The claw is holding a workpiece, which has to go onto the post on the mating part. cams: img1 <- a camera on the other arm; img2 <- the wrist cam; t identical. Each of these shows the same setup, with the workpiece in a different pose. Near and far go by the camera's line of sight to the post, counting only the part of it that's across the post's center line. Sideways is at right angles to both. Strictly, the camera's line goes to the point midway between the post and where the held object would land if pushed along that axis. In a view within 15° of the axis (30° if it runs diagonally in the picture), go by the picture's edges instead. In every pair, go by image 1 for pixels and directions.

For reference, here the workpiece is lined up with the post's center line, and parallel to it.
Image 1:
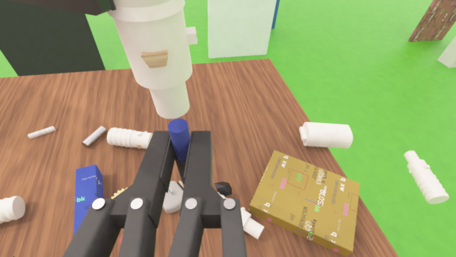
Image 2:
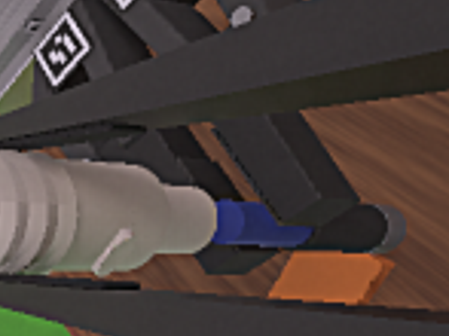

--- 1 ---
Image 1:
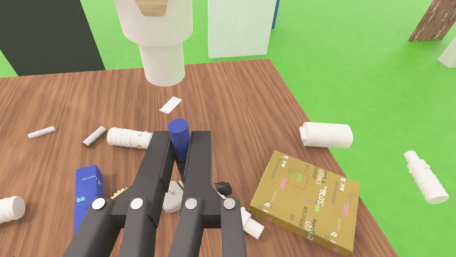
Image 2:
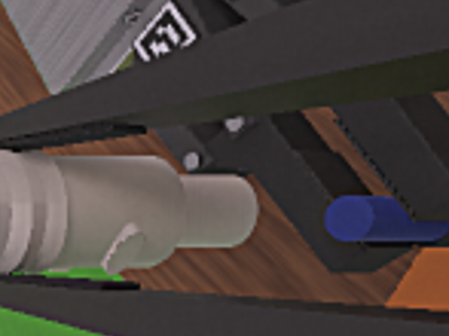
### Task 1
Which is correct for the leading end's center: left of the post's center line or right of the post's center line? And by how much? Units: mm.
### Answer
right, 0.3 mm
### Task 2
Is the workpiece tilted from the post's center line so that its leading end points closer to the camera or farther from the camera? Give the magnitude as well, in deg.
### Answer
farther, 4.9 degrees
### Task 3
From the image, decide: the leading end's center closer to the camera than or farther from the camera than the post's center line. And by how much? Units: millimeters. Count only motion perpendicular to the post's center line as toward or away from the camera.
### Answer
closer, 2.0 mm
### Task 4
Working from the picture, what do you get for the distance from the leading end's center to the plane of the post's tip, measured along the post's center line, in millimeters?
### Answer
30.0 mm

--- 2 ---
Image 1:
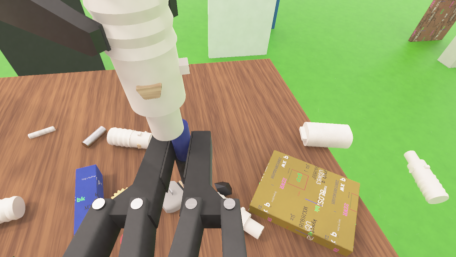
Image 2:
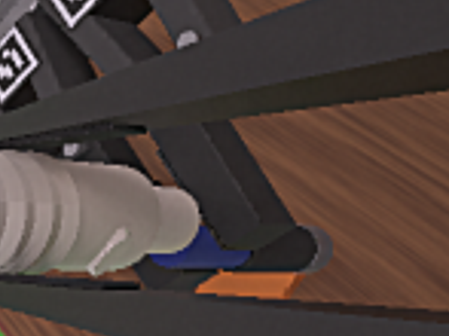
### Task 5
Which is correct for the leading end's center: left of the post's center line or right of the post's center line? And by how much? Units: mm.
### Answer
left, 4.8 mm
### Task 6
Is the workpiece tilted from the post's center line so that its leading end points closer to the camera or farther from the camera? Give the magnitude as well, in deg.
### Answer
0.0 degrees
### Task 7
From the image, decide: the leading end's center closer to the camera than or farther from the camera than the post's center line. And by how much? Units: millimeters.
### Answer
closer, 2.6 mm
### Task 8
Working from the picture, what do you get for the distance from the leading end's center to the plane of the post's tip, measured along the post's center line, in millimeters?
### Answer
1.5 mm

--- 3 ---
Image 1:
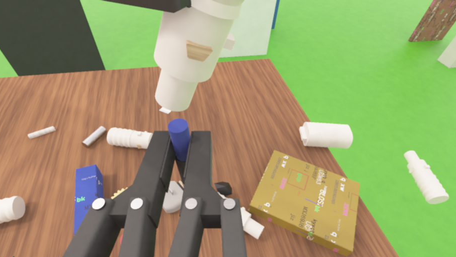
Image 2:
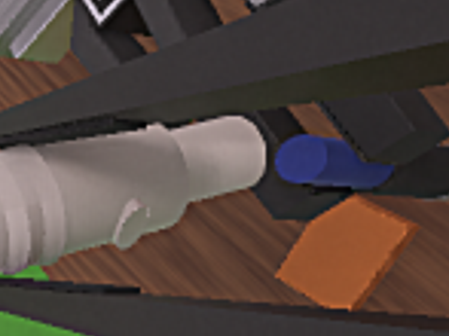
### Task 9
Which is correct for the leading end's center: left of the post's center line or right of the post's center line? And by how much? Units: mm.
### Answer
right, 0.6 mm
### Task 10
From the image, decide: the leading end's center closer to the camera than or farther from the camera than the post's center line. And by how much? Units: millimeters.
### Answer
closer, 1.6 mm
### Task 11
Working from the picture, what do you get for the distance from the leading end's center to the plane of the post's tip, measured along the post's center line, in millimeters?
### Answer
17.1 mm

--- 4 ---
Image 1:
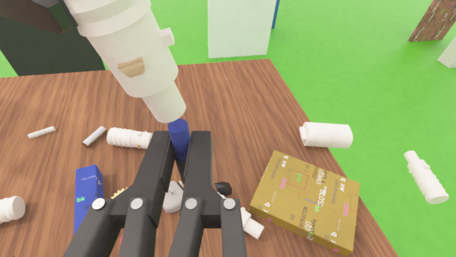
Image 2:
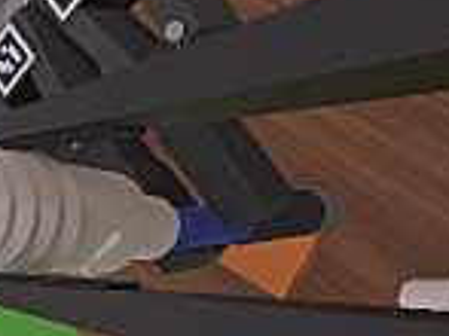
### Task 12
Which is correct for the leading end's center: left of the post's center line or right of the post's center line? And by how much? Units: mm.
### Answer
left, 1.4 mm
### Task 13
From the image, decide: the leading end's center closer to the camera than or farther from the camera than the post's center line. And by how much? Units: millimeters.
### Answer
0.0 mm
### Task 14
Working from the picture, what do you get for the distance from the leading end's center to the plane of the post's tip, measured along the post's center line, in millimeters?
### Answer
9.7 mm
